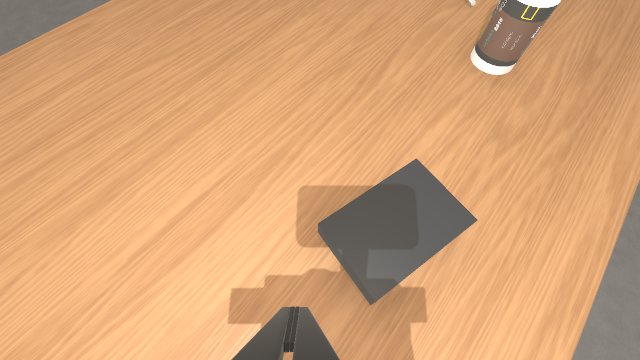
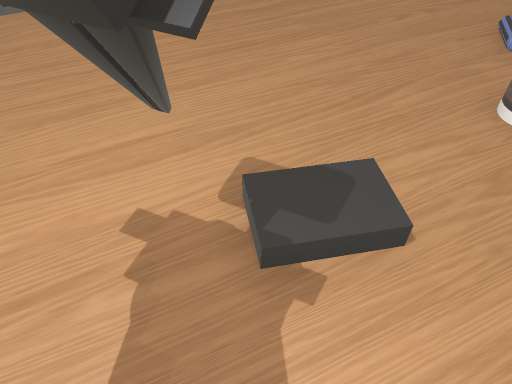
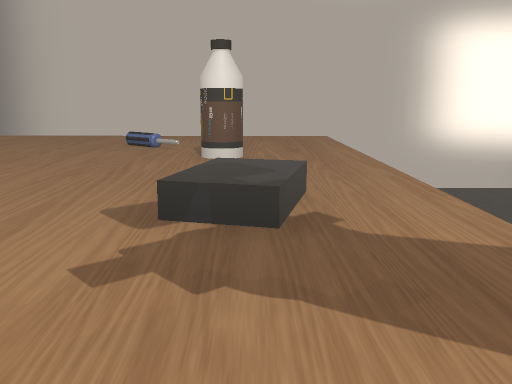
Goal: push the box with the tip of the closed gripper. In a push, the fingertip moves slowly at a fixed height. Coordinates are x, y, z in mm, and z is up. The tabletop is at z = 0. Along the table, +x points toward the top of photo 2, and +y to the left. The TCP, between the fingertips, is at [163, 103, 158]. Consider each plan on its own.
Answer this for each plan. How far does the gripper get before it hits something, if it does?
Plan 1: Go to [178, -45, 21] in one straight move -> About 190 mm
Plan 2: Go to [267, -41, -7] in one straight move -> About 189 mm
